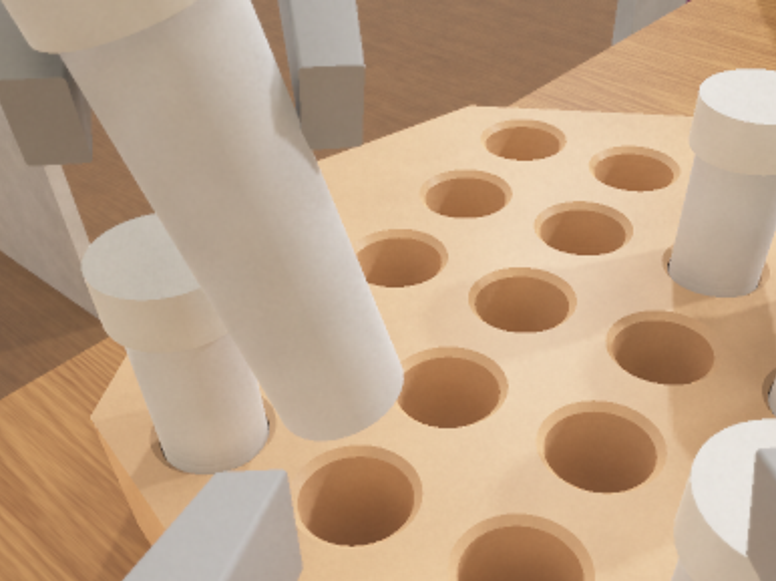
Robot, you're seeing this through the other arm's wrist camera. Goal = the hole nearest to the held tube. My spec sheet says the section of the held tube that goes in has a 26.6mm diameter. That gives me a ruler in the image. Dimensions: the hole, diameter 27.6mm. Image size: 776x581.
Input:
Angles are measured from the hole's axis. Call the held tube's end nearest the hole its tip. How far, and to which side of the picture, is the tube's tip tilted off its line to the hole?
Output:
15° to the right
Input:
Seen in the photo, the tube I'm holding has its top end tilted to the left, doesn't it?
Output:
Yes
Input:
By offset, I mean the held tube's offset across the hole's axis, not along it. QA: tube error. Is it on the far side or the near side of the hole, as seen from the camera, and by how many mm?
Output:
Near side, 1.0 mm
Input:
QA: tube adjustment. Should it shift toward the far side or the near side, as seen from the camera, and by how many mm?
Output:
Far side, 1.0 mm
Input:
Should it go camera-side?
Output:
No.
